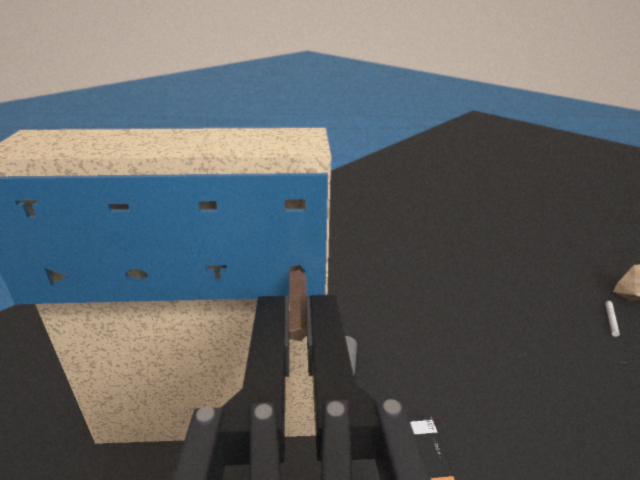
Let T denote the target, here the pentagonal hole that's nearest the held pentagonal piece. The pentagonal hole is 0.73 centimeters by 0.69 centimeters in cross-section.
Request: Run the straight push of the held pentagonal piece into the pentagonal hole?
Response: Yes. It's lined up and straight, so guide it straight in.

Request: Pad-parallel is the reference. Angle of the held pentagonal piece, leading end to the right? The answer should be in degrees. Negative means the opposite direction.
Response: 0.4

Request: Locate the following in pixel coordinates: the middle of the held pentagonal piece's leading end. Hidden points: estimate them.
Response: (297, 275)

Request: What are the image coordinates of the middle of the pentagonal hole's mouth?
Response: (296, 272)

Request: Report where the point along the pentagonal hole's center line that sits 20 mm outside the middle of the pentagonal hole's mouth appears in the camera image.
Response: (297, 303)

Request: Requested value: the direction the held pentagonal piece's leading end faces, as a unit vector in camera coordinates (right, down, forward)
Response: [-0.04, -0.54, 0.84]

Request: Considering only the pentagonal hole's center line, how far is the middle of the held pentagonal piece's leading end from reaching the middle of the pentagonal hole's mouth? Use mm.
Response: 2.6 mm

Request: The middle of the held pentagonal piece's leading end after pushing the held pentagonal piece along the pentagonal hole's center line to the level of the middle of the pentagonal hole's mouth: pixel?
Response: (297, 272)
